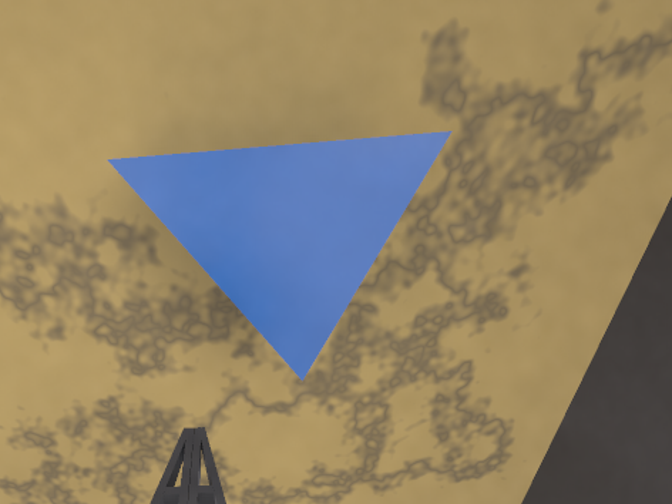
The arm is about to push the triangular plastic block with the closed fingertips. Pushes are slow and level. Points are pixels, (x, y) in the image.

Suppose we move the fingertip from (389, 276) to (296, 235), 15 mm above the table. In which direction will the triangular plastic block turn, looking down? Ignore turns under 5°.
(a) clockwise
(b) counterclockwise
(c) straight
c
